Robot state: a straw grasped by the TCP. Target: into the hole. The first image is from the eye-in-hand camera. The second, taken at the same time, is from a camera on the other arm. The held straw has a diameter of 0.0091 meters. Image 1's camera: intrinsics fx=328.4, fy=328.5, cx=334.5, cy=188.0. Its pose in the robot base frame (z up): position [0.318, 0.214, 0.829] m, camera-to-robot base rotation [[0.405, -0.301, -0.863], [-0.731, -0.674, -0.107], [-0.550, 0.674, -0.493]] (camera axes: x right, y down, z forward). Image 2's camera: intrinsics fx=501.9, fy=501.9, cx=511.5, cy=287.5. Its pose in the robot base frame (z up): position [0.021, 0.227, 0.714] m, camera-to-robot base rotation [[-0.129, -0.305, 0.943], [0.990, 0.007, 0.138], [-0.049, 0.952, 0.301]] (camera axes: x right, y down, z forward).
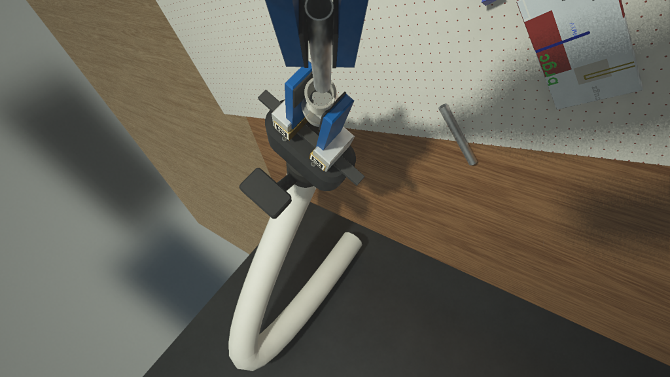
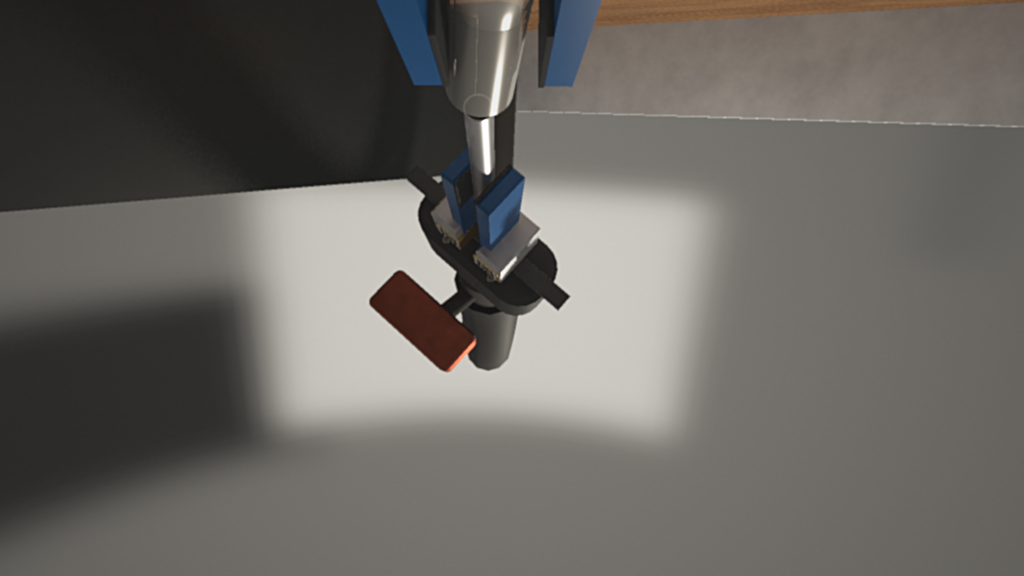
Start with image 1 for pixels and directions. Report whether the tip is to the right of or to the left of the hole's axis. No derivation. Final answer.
right
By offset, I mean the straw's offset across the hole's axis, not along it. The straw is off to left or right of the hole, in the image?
Right
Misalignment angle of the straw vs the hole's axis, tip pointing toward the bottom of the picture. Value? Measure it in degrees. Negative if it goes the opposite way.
+8
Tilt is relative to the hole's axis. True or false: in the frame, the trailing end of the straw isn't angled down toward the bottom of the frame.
True
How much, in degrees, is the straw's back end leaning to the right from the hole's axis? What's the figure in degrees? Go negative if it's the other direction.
-1
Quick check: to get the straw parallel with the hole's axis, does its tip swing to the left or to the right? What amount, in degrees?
1° left
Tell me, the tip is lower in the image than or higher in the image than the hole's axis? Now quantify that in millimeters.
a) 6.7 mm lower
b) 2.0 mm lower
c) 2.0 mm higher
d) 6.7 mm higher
c
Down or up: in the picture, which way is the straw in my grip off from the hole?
up
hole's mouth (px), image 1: (320, 92)
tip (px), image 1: (322, 84)
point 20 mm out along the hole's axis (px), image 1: (320, 85)
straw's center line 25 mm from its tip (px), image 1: (321, 66)
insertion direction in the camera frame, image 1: [-0.04, -0.12, 0.99]
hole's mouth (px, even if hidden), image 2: (479, 88)
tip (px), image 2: (478, 107)
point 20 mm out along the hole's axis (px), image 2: (474, 129)
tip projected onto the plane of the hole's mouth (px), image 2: (481, 81)
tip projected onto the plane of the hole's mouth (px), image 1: (322, 88)
